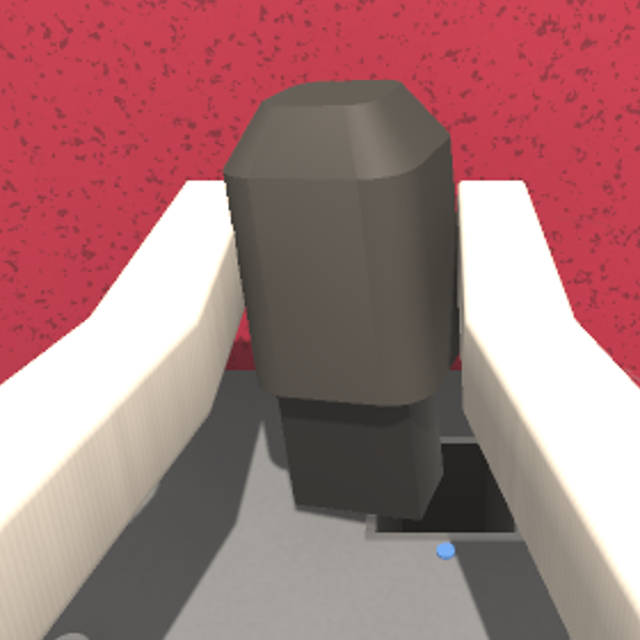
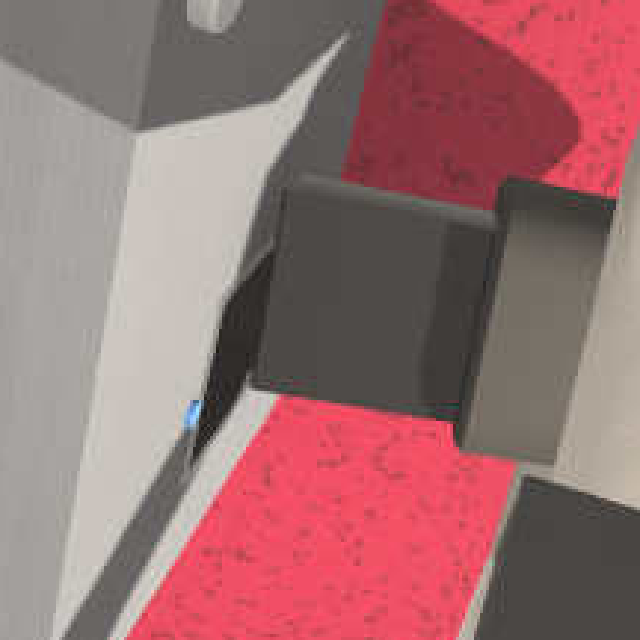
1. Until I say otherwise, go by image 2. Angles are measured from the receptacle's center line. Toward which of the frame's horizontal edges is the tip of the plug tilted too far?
Toward the bottom edge
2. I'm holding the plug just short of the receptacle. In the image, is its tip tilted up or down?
Down
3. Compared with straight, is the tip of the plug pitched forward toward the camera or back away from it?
The tip is pitched forward toward the camera.
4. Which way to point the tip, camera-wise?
Away from the camera.
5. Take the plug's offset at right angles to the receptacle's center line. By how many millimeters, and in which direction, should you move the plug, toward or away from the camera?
4.4 mm away from the camera
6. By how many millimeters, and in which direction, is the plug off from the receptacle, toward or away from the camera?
4.4 mm toward the camera
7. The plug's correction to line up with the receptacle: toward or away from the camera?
Away
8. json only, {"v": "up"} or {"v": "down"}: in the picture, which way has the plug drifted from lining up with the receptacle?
{"v": "up"}
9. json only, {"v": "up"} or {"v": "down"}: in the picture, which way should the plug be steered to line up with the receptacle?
{"v": "down"}
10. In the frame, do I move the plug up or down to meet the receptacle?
down
